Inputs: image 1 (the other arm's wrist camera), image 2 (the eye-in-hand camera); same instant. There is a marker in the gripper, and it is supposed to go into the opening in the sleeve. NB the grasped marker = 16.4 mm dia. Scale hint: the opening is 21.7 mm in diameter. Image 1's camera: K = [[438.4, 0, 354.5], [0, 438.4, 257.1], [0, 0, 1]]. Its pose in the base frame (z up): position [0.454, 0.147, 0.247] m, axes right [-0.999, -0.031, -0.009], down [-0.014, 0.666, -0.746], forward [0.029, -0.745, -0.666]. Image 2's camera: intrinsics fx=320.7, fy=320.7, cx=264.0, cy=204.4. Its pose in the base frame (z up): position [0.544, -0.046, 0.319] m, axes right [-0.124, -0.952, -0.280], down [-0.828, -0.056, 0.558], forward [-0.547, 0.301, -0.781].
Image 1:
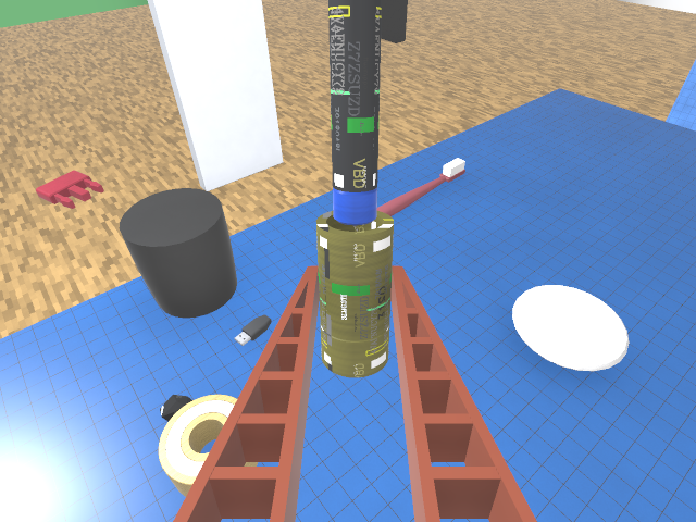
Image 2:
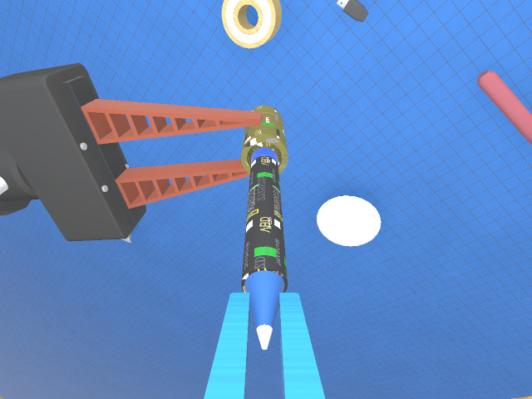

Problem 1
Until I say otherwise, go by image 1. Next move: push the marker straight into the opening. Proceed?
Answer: Yes. It's lined up and straight, so slide it straight in.
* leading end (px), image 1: (355, 218)
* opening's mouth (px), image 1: (355, 220)
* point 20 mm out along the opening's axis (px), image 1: (355, 168)
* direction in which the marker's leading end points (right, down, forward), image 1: [0.00, 0.90, 0.43]
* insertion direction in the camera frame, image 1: [0.00, 0.90, 0.43]
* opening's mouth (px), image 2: (264, 158)
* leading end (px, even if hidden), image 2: (264, 159)
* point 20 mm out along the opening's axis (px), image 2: (264, 173)
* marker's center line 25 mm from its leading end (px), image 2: (264, 178)
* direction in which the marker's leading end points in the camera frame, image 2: [0.00, -0.55, 0.83]
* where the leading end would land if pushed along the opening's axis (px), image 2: (264, 158)
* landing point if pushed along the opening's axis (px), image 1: (355, 220)
